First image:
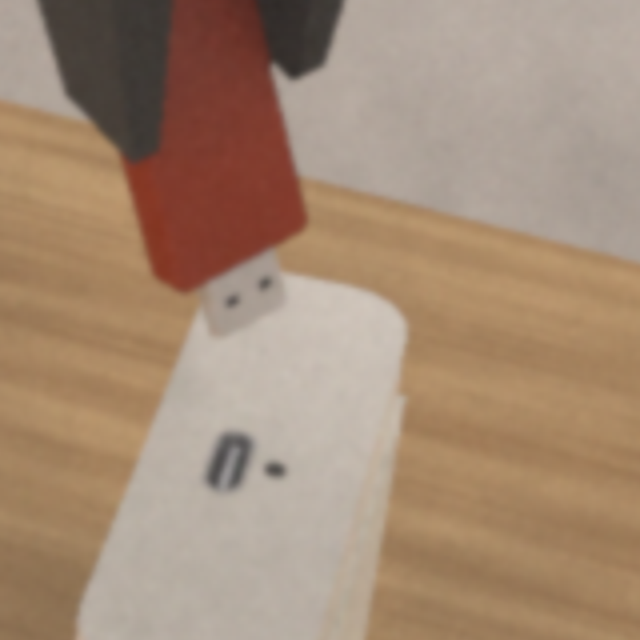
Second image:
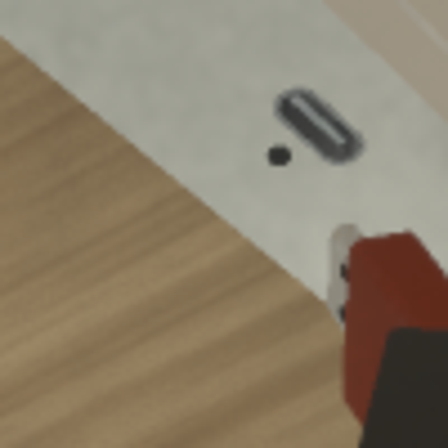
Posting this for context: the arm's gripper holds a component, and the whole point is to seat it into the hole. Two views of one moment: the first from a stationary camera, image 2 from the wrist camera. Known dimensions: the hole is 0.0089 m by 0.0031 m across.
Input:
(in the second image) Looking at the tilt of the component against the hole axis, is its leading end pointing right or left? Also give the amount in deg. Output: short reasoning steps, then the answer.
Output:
Leading end at x=342, y=268
10 mm back along its center line: x=390, y=335
If it were straight, that would be at x=357, y=361
The difference has a component of 37.2 px right
At about 13.41 px/mm, that's 37.2 / 13.41 = 2.8 mm
Its tail end leans asin(2.8 / 10) = 16° that way, so its leading end points left
Answer: left, 16°
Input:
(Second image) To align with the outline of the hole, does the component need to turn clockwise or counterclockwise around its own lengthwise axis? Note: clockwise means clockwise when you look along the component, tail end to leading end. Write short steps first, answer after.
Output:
Across its leading end, its midline runs from x=327, y=270 to x=357, y=265
Matched to the hole, that would run from x=331, y=279 to x=353, y=256
So it's rolled about 43° clockwise
Answer: counterclockwise
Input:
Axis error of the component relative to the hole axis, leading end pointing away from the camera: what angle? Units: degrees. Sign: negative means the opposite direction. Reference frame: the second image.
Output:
10
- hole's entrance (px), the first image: x=229, y=461
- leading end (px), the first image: x=248, y=318
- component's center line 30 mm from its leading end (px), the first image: x=174, y=29
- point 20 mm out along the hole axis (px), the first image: x=251, y=289
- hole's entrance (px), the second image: x=319, y=126
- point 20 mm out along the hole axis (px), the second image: x=346, y=296
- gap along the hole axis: 16.7 mm
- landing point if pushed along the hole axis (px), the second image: x=320, y=128
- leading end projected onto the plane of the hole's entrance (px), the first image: x=230, y=460
